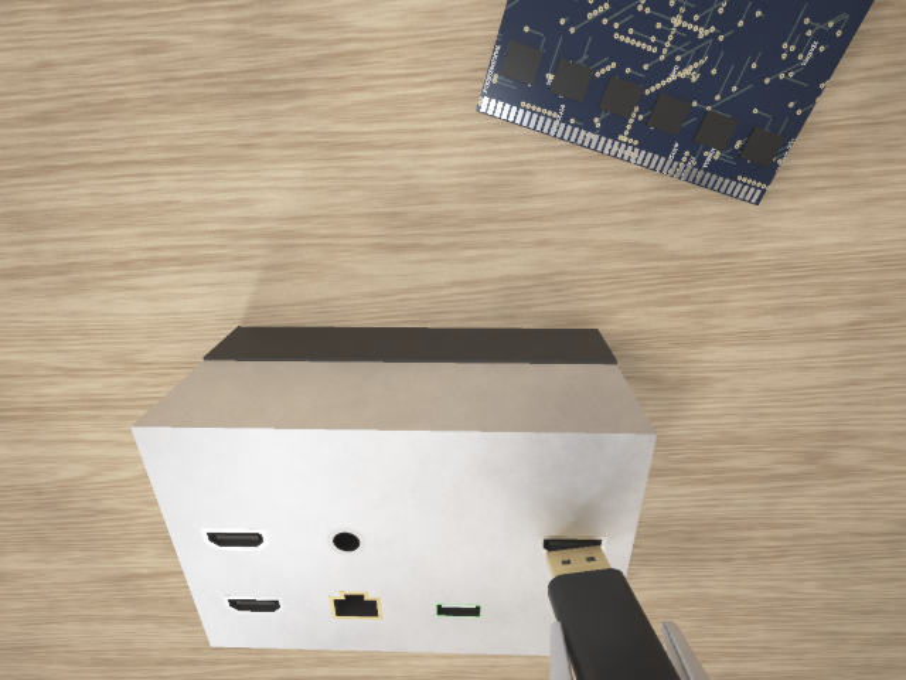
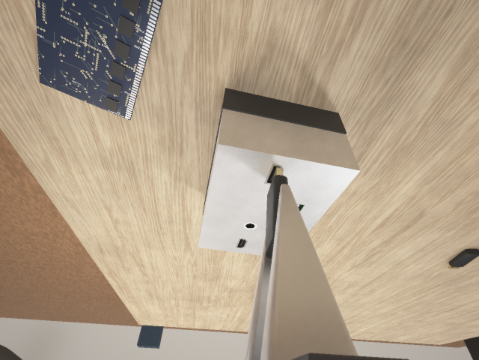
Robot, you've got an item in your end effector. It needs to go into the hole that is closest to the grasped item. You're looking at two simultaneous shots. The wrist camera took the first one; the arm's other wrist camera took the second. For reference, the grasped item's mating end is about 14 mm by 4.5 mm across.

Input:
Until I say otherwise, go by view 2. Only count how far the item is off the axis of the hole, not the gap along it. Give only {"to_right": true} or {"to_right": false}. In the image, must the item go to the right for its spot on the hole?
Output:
{"to_right": false}

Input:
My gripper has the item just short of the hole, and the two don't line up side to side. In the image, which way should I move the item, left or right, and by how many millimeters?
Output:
Left, 1.5 mm

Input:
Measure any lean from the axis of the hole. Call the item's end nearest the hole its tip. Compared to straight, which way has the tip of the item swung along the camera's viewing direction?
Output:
Away from the camera

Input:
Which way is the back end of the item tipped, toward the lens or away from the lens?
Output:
Toward the lens

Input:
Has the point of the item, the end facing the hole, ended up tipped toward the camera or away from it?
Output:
Away from it

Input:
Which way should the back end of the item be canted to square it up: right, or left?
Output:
It should be canted right.

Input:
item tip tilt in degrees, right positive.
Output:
3.1
